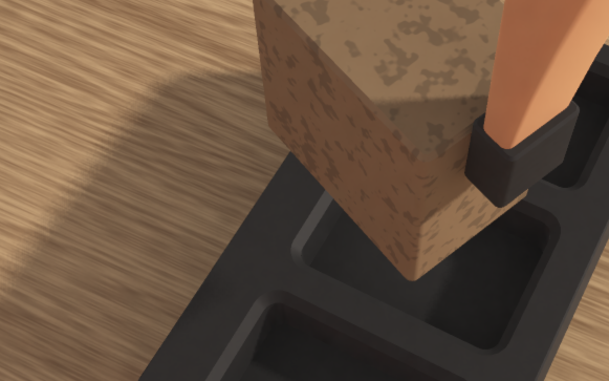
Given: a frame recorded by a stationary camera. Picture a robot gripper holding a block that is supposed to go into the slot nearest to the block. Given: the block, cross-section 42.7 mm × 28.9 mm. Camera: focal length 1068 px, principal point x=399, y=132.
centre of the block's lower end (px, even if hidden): x=395, y=158
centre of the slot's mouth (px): x=426, y=239
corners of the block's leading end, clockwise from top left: x=270, y=124, x=381, y=52, x=523, y=193, x=411, y=280
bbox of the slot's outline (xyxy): [294, 139, 556, 351]
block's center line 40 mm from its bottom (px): x=404, y=28
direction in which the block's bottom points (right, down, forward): [-0.04, 0.52, 0.85]
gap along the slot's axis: 34 mm
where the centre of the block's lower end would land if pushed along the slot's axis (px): x=395, y=239
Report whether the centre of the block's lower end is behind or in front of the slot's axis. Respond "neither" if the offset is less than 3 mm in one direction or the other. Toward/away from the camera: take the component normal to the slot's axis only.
neither
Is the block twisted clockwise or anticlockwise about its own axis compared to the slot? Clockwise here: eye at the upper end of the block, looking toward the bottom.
clockwise
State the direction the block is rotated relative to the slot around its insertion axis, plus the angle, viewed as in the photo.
clockwise, 23°
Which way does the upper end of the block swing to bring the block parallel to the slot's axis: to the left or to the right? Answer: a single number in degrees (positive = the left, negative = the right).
+2
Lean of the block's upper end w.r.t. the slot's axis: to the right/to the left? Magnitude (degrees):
right, 2 degrees
